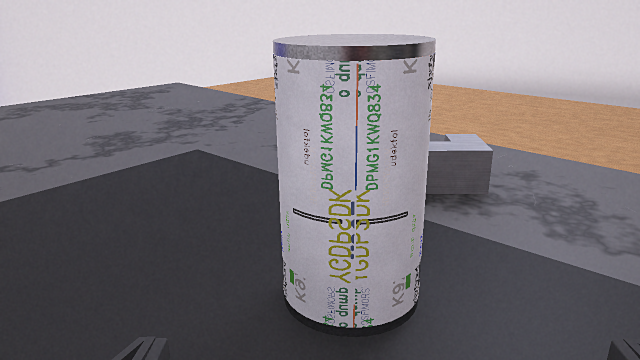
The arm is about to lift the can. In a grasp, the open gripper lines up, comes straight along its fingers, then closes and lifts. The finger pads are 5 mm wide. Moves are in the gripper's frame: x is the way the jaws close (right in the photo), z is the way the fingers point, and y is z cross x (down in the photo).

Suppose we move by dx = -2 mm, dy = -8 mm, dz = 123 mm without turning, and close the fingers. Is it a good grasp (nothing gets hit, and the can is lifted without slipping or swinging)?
Yes

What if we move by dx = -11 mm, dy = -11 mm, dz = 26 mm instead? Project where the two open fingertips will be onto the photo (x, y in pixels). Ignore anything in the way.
(151, 235) and (507, 235)

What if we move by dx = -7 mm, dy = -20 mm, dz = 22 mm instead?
(160, 203) and (538, 202)

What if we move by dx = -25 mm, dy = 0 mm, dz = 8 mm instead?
(65, 319) and (462, 320)
